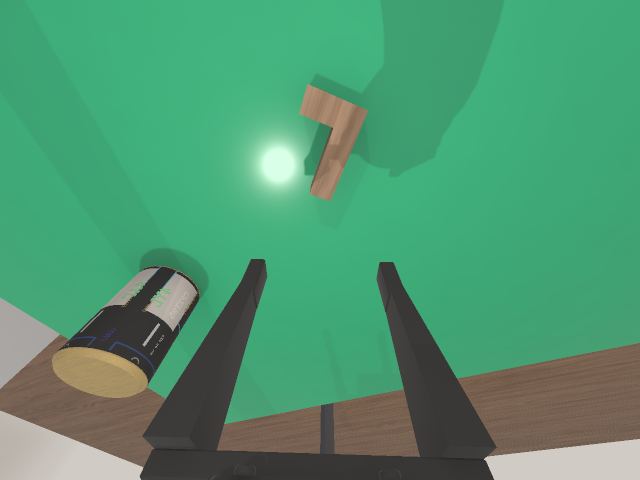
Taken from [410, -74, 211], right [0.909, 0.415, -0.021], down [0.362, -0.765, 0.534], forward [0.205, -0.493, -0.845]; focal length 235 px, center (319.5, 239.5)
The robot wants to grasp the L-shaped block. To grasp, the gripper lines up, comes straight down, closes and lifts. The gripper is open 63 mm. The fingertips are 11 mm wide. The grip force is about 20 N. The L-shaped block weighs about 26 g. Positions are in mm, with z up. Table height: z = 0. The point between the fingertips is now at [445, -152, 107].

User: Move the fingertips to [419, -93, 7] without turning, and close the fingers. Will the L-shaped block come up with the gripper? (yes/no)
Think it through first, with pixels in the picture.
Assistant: Open fingertips: [285, 122] and [366, 123]
Their height above the table: 7 mm
Way in: clear.
The fingers overlap it by 16 mm from their tips.
Width at the pads: 45 mm
Once gripped, the pads press on it about 20° from head-on.
Weight: about 26 g
Center of mass: [332, 141], 14 mm horizontally from the middle of where it's gripped
The pads can hold that.
Answer: yes

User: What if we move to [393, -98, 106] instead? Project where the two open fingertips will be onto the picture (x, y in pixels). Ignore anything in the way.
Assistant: [187, 131] and [339, 134]

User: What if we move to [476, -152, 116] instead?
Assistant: [316, 296] and [428, 299]

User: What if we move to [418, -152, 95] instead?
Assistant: [227, 240] and [334, 242]

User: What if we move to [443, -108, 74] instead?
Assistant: [298, 180] and [404, 182]

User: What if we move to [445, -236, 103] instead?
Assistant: [234, 342] and [316, 344]

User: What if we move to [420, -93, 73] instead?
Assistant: [269, 137] and [384, 139]

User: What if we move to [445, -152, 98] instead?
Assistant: [269, 258] and [374, 260]

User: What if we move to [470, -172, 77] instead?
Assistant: [300, 273] and [385, 275]
